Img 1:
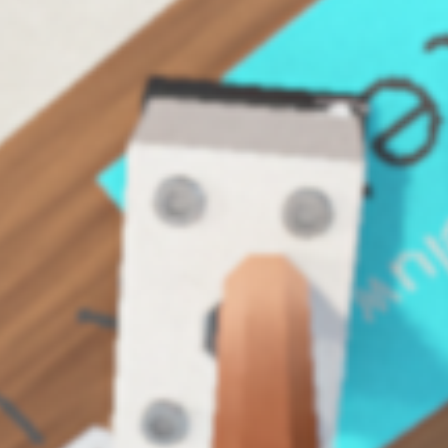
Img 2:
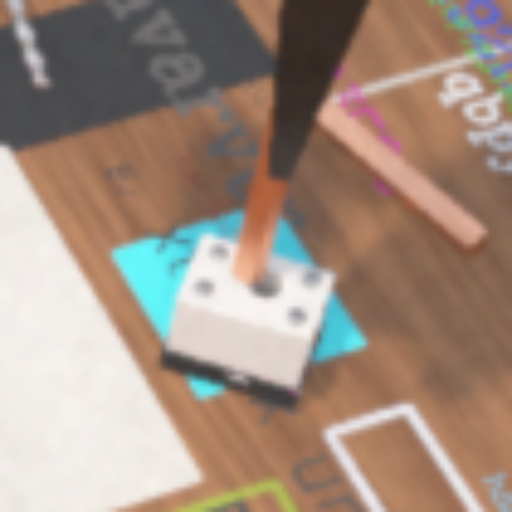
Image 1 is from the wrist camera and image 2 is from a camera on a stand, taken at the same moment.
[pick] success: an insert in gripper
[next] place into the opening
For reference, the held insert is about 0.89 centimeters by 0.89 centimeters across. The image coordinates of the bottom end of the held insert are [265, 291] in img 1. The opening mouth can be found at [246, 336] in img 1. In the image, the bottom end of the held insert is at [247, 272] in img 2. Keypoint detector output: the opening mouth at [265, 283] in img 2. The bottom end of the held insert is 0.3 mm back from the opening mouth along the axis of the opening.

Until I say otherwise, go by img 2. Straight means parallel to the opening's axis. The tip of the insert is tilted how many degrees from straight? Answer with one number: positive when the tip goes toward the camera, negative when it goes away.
+2°

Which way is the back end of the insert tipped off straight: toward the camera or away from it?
The back end is tipped away from the camera.

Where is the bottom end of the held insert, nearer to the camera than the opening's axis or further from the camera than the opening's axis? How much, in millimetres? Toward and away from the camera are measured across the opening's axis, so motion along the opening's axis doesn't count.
2 mm further

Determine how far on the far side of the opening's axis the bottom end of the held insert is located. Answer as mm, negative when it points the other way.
+2
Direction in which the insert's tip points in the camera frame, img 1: [0.00, -0.33, 0.95]
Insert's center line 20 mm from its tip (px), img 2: [260, 222]
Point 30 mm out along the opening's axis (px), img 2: [284, 209]
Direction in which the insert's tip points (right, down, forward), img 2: [0.03, 0.59, 0.81]
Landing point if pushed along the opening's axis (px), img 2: [247, 273]
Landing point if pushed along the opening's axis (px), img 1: [265, 290]
